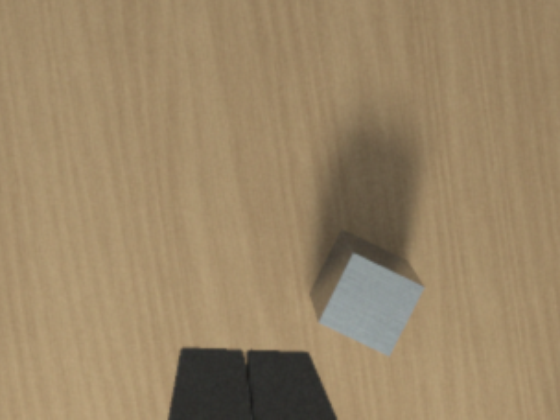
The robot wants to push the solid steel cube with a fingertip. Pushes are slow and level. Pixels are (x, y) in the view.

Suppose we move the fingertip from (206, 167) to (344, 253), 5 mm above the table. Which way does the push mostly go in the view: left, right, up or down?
right

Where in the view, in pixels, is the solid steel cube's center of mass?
(364, 290)

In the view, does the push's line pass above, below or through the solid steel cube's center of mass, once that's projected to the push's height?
Above it

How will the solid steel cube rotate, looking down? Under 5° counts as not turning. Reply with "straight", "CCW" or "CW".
CW
